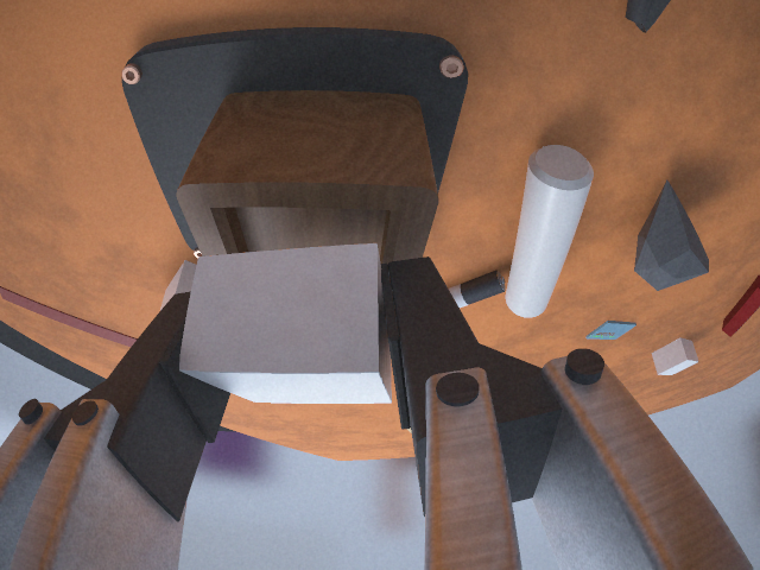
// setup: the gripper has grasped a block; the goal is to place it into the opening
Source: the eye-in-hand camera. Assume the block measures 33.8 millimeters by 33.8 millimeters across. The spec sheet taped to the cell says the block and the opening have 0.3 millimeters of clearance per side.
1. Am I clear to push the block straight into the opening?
No. Swing the block's rear end 7° to the near side, pivoting on its leading end. Roll it 10° clockwise, as seen from its rear end. Move the block 3.3 mm to the far side. Then push it straight in.
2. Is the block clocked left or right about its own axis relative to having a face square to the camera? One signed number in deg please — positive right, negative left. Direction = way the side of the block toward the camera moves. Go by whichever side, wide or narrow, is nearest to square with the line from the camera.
-17
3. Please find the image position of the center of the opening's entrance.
(309, 265)
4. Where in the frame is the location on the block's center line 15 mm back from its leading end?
(301, 358)
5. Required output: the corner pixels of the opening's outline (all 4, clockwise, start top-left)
(221, 214), (391, 217), (377, 303), (252, 300)
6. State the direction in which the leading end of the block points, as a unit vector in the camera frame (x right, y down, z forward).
[-0.02, -0.90, 0.43]
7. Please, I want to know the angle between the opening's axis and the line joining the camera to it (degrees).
55
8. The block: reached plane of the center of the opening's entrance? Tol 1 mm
No
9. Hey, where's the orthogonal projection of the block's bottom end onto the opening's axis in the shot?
(306, 297)
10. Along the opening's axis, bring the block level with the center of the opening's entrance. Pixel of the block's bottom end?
(308, 257)
